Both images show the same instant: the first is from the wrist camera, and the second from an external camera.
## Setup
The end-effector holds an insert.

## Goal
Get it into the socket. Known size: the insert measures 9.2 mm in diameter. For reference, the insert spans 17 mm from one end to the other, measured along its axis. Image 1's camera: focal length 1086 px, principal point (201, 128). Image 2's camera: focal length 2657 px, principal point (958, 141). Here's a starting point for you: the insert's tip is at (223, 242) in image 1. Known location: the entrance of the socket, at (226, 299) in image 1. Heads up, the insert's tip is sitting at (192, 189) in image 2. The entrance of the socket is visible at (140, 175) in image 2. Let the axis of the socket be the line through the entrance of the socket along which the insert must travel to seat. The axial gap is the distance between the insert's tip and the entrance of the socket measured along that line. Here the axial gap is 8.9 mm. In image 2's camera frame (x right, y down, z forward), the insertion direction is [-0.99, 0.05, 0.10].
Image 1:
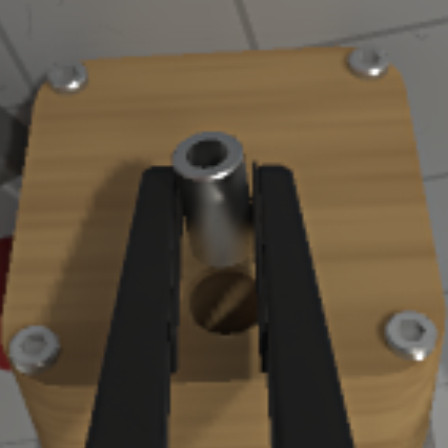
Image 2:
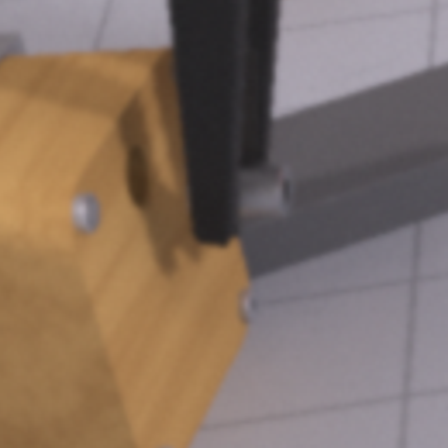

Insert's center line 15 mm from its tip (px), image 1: (208, 162)
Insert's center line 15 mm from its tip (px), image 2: (277, 189)
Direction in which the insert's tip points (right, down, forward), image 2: [-1.00, -0.01, -0.01]
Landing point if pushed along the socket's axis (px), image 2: (144, 191)
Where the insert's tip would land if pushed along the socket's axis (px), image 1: (227, 279)
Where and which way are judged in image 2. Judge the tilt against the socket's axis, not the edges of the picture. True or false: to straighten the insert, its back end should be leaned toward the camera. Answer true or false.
true
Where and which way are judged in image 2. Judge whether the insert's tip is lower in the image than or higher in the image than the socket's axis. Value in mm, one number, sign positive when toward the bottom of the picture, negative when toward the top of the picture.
2.9
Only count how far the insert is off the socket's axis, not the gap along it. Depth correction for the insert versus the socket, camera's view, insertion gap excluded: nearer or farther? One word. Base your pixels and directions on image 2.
nearer
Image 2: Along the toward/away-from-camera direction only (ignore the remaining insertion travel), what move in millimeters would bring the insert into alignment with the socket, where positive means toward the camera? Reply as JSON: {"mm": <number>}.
{"mm": 1.6}
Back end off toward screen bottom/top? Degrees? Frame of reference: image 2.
Toward screen bottom, 3°
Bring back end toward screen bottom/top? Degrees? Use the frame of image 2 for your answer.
Toward screen top, 3°
